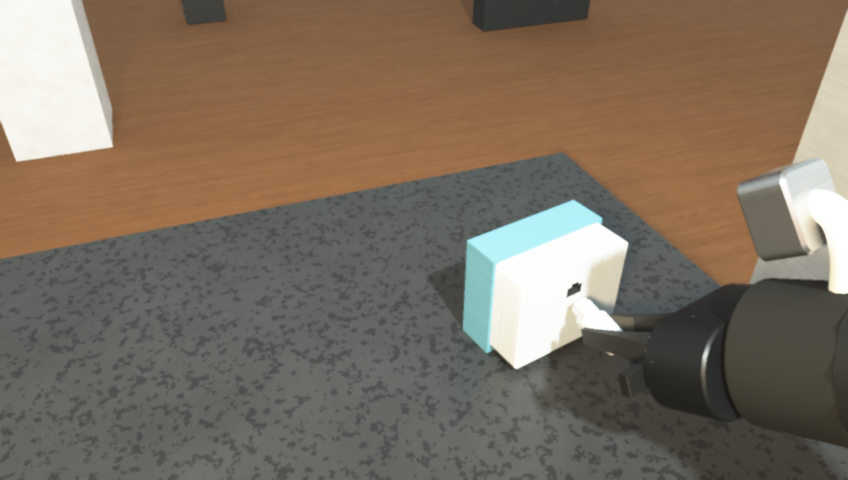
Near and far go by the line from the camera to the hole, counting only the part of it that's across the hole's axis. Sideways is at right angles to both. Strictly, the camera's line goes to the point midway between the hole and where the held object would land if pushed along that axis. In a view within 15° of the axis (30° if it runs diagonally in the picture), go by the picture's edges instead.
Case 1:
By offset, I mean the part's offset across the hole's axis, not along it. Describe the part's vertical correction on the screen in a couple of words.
Move it up

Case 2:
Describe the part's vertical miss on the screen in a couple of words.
Too far down

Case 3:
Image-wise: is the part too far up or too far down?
Too far down

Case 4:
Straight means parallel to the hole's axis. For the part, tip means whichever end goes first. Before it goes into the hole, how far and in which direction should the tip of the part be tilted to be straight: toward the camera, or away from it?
8° toward the camera

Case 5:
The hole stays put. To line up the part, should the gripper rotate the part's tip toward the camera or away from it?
Rotate the tip 8° toward the camera.

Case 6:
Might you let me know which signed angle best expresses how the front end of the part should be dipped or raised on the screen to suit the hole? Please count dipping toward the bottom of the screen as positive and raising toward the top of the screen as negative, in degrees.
+8°

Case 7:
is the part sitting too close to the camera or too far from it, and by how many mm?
too far from the camera, 5 mm
